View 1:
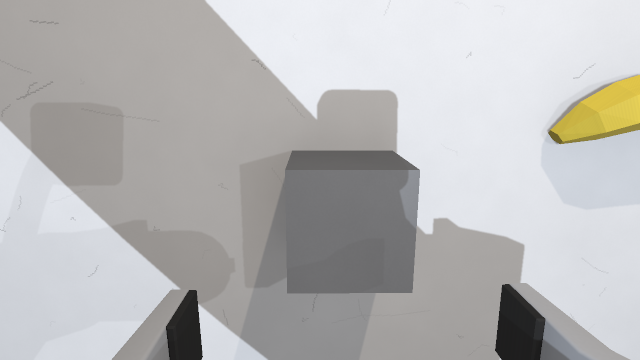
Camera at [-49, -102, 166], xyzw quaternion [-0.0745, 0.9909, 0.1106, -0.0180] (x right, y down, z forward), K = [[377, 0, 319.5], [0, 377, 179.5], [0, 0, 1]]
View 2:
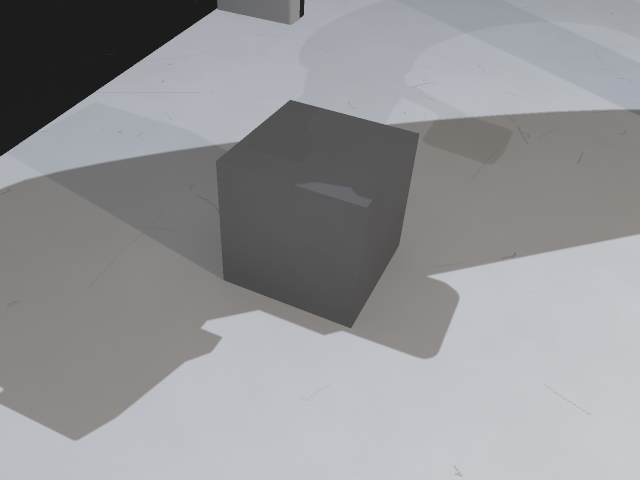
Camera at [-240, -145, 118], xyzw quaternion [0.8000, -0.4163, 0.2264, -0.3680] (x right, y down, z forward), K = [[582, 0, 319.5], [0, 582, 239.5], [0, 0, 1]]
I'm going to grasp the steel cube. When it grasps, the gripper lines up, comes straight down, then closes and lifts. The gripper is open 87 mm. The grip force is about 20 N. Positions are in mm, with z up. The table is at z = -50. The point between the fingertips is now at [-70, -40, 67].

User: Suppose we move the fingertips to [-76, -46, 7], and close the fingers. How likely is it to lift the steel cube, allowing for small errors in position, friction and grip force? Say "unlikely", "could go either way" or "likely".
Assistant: could go either way
